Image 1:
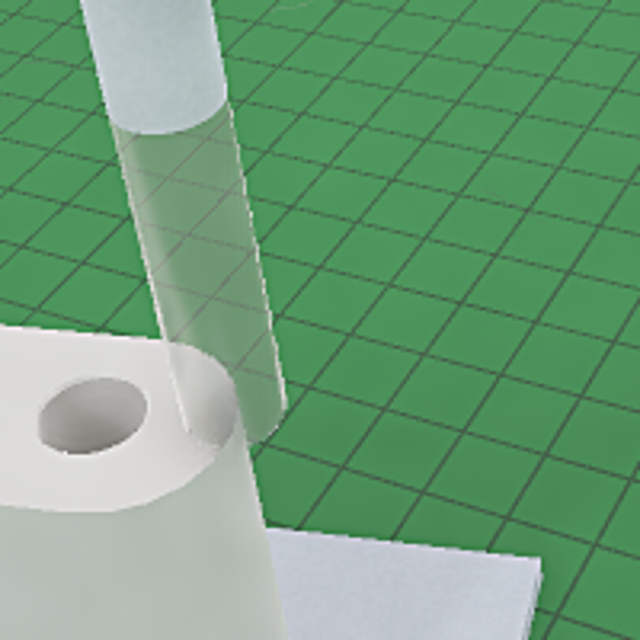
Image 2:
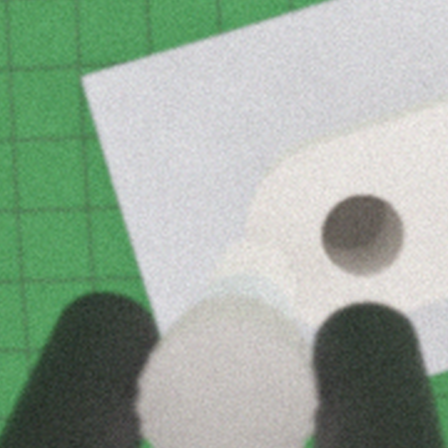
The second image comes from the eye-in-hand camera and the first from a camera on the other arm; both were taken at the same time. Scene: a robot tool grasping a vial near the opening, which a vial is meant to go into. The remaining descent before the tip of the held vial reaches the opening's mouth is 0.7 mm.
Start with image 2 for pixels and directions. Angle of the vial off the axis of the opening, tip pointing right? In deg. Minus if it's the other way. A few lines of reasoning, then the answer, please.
Tip at (253,276)
50 mm back along its center line: (239,346)
If it were straight, that would be at (239,346)
The difference has a component of 0.0 px left
At about 11.26 px/mm, that's 0.0 / 11.26 = 0.0 mm
Its tail end leans asin(0.0 / 50) = 0° that way
Final answer: 0
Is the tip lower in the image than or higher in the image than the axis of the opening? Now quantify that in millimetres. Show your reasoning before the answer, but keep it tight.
Tip at (253,276), opening at (362,235)
Gap along the axis ≈ 0.7 mm
Pushed straight in, it lands at (253,275)
Its miss has a component of 39.9 px toward the bottom of the picture
Scale that way ≈ 7.63 px/mm
Offset = 39.9 / 7.63 = 5.2 mm
Final answer: Lower, 5.2 mm
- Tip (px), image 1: (236,416)
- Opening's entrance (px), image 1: (91,412)
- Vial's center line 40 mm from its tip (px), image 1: (159,64)
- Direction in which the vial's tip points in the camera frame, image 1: [0.10, 0.80, 0.59]
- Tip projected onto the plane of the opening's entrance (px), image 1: (237,421)
